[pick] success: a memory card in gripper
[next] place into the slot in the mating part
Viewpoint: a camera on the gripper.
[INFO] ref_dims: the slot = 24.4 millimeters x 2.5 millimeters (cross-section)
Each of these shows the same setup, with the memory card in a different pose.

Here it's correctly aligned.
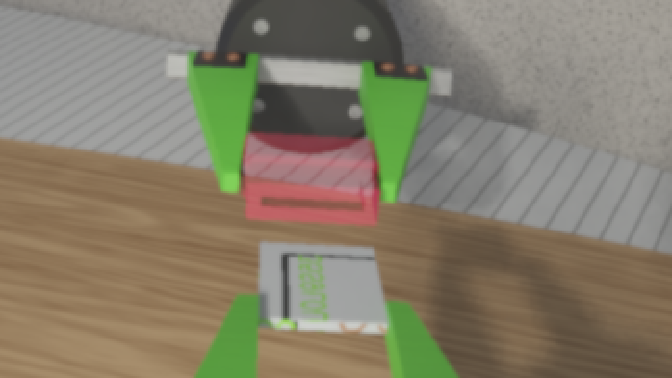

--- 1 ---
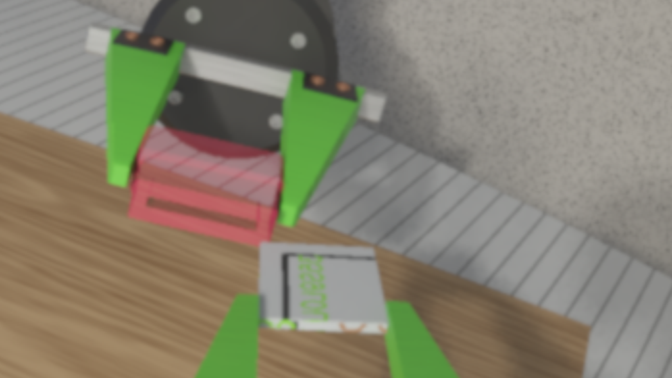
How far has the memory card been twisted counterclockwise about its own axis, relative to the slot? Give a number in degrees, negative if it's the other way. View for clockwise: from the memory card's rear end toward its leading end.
11

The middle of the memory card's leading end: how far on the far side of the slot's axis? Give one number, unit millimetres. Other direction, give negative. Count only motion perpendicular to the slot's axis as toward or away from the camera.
5.5

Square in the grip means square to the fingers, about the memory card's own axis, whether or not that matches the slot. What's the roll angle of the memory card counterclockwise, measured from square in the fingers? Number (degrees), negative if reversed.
0

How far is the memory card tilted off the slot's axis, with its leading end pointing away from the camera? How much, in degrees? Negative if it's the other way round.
0

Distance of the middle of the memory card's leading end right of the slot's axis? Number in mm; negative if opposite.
24.5

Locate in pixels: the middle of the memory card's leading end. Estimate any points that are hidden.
(316, 249)

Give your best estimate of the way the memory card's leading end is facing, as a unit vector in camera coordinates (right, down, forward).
[0.02, -0.49, 0.87]

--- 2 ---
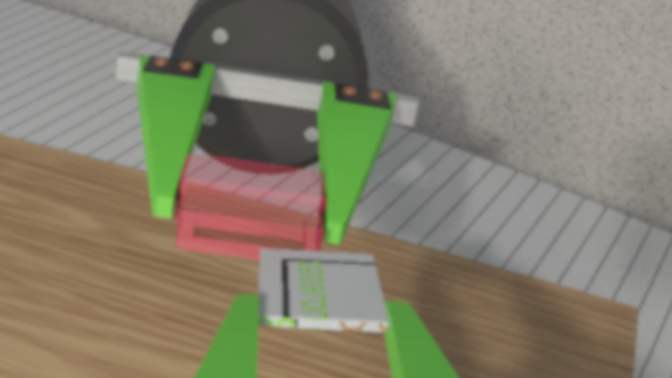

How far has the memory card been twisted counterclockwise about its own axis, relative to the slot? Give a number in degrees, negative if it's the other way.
6

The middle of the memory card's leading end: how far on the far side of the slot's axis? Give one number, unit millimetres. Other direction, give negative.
2.5

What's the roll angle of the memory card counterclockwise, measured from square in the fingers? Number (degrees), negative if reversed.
0

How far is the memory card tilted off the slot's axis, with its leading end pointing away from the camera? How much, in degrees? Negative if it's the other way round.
4

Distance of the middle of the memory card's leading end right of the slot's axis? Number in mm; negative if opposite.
14.2

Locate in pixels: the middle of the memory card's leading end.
(316, 255)

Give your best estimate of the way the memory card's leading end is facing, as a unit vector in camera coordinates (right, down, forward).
[0.01, -0.43, 0.90]

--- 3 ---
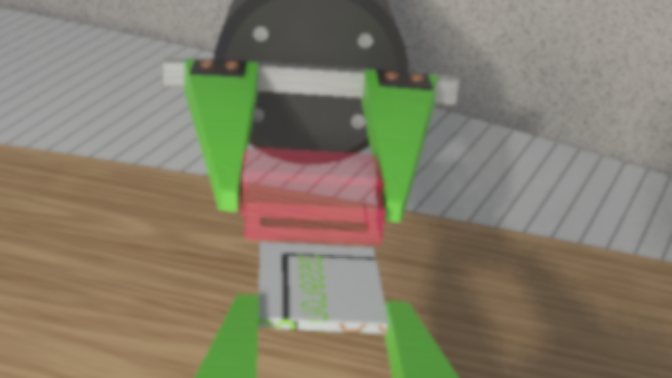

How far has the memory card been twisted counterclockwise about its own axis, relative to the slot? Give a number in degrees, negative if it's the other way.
0

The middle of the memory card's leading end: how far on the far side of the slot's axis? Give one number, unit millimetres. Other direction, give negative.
0.0

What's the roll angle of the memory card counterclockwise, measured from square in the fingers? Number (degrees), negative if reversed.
0

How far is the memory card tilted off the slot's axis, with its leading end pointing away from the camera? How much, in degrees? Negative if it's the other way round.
0

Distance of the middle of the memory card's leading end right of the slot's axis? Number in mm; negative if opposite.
0.0

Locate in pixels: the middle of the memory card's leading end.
(316, 249)

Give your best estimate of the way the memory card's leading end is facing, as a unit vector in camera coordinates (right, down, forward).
[0.02, -0.49, 0.87]

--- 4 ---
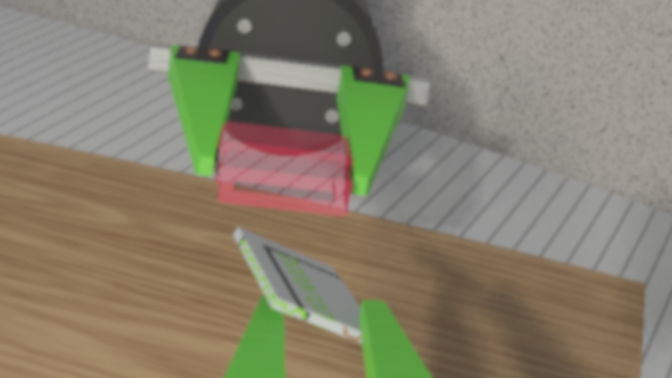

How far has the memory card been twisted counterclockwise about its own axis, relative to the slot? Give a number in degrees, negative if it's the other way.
-23

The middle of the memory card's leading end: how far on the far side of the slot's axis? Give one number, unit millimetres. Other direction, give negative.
2.3

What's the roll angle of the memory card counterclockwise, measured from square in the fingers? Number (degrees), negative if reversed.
-27

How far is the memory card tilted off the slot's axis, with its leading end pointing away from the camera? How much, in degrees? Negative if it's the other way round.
-2

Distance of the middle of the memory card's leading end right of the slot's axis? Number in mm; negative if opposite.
-0.7

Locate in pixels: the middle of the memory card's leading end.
(283, 251)

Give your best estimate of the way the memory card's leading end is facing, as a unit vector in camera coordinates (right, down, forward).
[-0.24, -0.47, 0.85]

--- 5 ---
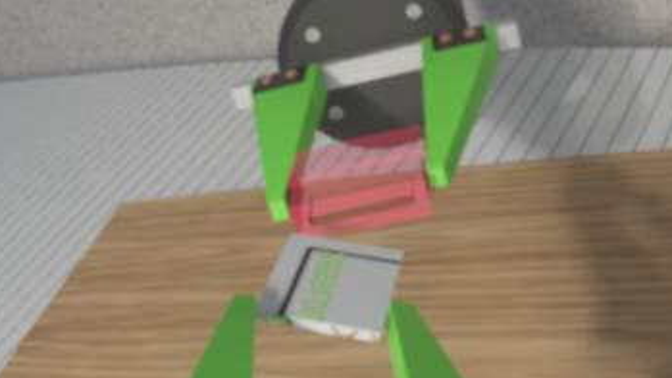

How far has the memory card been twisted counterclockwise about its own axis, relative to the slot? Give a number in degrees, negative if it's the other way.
-20

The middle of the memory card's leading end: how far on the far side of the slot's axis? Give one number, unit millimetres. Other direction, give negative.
1.2

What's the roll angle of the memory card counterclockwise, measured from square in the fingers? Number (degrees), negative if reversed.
0

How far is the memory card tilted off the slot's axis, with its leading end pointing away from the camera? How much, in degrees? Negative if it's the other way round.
-2

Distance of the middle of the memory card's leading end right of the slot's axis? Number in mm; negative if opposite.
-2.6

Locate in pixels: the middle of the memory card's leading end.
(346, 245)

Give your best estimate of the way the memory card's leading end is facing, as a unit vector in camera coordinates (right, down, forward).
[0.25, -0.51, 0.82]
